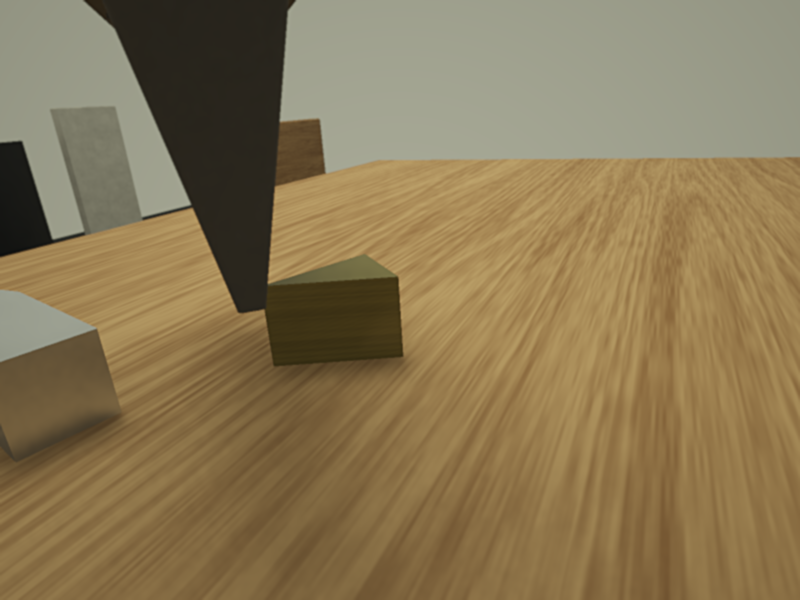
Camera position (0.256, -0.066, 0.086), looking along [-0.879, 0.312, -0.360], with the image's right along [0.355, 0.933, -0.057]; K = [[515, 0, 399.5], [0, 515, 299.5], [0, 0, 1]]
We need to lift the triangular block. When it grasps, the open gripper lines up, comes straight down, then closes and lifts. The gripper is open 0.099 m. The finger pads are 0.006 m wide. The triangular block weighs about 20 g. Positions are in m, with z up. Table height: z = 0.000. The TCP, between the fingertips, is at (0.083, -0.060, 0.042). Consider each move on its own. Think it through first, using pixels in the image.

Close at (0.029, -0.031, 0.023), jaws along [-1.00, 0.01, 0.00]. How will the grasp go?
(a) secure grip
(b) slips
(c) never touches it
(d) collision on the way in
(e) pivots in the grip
Open fingertips: (285, 234) and (326, 290)
Their height above the table: 0.023 m
Way in: a finger hits the triangular block at (332, 269).
Answer: d

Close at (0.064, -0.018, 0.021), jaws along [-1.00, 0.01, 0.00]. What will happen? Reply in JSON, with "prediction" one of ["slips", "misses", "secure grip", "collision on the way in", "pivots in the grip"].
Open fingertips: (324, 249) and (392, 322)
Their height above the table: 0.021 m
Way in: clear.
The fingers overlap it by 0.010 m from their tips.
Width at the pads: 0.030 m
Once gripped, the pads press on it about 15° from head-on.
Weight: about 20 g
Center of mass: (346, 310), 0.008 m horizontally from the middle of where it's gripped
The pads can hold that.
Answer: {"prediction": "secure grip"}

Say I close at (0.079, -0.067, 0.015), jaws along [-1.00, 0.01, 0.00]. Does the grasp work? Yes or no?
Open fingertips: (223, 286) and (239, 397)
Their height above the table: 0.015 m
Way in: clear.
Between the pads: nothing. They close 0.009 m to the side of it.
Answer: No
